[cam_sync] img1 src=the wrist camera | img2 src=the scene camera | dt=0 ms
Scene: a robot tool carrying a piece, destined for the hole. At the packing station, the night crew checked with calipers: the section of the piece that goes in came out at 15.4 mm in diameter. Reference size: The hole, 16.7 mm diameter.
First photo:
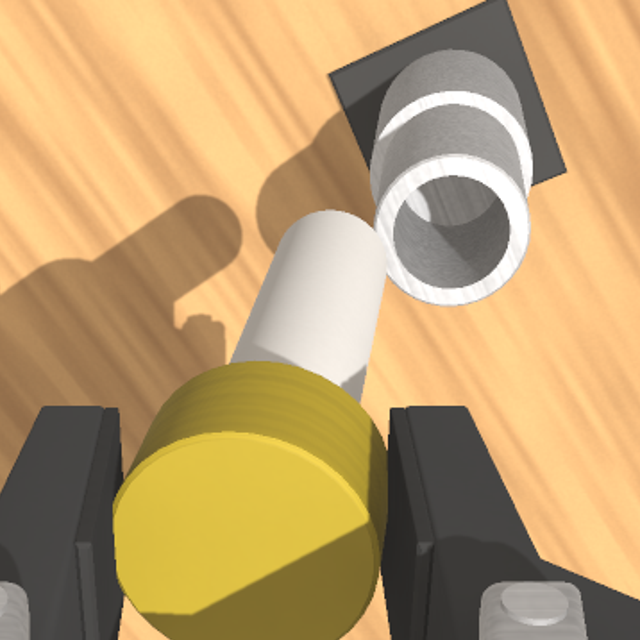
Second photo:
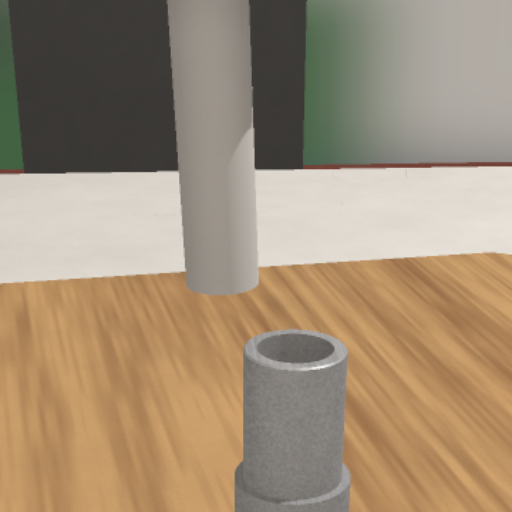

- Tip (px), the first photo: (331, 265)
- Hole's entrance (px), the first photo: (451, 233)
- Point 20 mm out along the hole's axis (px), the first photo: (451, 280)
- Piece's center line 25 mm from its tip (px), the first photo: (308, 337)
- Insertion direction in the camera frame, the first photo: [0.12, -0.51, 0.85]
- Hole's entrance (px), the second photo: (295, 347)
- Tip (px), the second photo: (222, 282)
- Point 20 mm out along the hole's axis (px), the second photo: (297, 258)
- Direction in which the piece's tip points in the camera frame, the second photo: [0.01, 0.89, 0.46]
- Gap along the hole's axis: 0.013 m
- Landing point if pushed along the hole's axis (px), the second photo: (223, 338)
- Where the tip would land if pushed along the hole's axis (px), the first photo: (337, 236)

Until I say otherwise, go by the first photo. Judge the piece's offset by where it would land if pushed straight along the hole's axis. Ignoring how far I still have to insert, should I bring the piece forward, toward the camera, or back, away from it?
I should bring it forward.

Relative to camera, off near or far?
Far

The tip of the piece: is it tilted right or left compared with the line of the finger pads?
Right

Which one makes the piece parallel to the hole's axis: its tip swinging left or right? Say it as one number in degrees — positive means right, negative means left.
-2

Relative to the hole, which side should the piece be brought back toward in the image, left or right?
Right

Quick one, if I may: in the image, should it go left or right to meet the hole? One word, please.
right

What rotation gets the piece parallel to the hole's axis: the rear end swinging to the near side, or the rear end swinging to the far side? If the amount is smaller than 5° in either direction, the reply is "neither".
neither

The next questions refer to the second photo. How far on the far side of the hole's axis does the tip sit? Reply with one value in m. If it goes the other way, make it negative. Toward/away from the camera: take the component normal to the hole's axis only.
0.005

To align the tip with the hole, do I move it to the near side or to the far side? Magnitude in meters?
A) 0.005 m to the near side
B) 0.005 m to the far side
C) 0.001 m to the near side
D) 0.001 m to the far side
A
